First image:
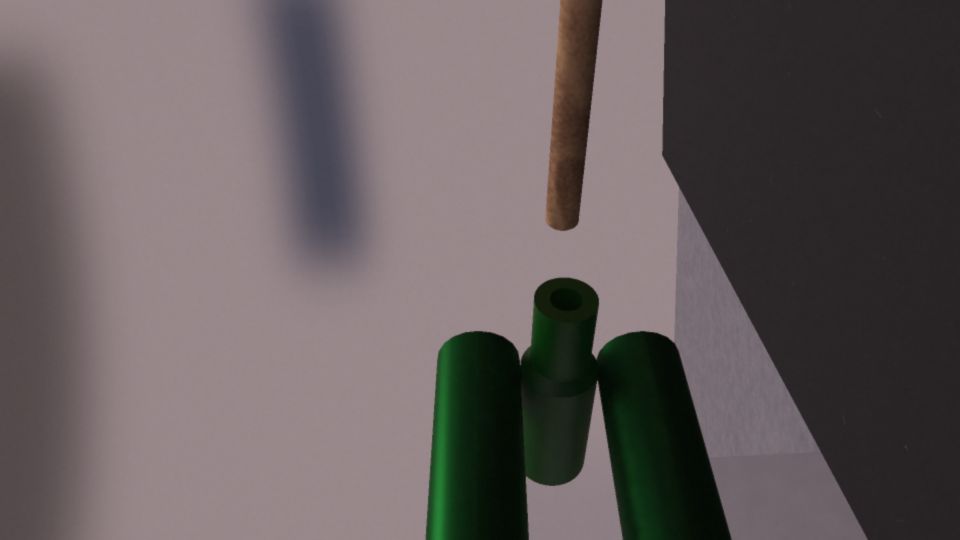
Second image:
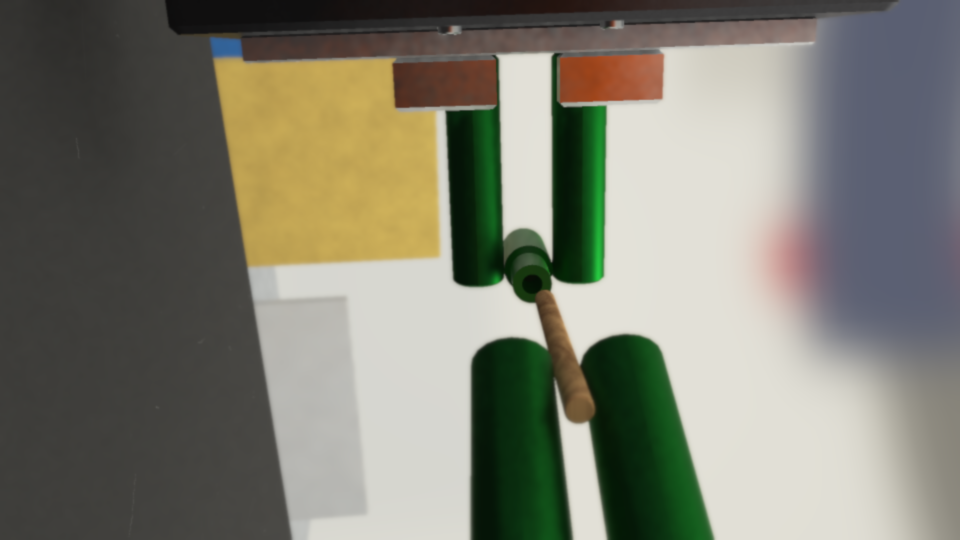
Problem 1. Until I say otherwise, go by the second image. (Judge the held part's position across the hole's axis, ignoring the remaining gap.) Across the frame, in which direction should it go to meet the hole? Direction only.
left
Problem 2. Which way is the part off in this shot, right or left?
It's off to the right.
